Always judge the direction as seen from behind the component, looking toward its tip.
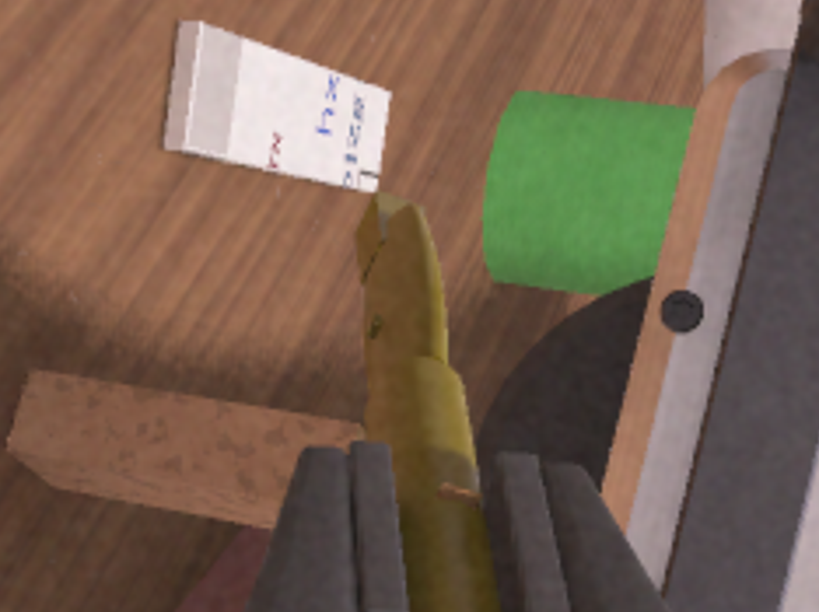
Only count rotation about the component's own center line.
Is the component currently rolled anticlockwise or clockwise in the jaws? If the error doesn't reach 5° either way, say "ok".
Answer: Clockwise

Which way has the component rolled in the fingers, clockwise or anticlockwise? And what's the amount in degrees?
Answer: 16° clockwise
